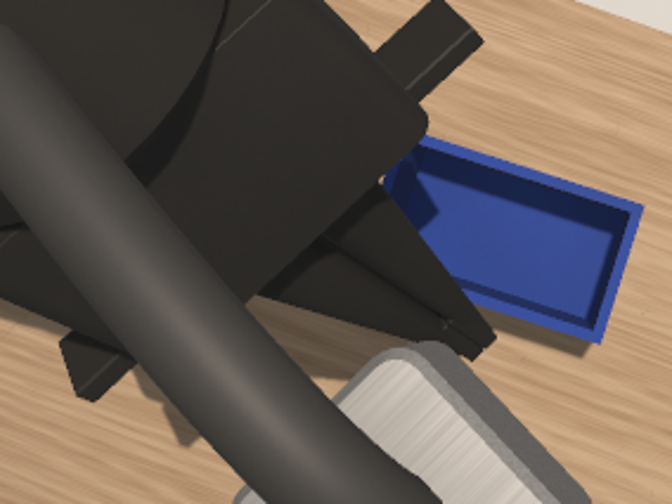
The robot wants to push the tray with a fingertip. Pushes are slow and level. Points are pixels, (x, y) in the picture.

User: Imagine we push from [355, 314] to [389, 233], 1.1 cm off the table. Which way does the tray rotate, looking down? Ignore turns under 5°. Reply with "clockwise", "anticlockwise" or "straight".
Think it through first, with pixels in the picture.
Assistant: In the picture, it goes mostly up.
The center of mass is at [505, 235].
The push's line passes left of the center of mass.
Pushing up, left of the center of mass, turns it clockwise.
Answer: clockwise
